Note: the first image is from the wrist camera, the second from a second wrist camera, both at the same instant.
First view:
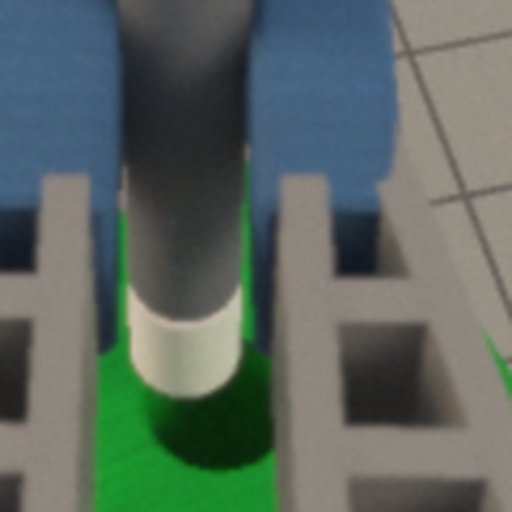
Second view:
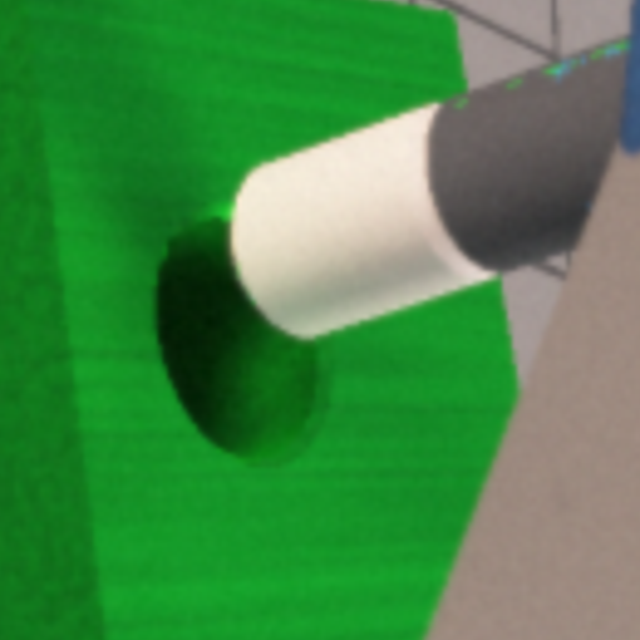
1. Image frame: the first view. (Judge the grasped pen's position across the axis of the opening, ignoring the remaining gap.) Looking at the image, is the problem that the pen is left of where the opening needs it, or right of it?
It's left of it.
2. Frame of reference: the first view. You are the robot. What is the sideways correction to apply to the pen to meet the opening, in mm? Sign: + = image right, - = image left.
+2.4 mm
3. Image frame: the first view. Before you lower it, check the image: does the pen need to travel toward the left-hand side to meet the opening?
No
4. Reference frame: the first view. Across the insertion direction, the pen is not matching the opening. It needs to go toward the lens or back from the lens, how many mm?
Toward the lens, 1.6 mm.
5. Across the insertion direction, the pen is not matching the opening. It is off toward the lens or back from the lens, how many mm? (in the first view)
Back from the lens, 1.6 mm.
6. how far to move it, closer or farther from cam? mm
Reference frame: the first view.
closer, 1.6 mm
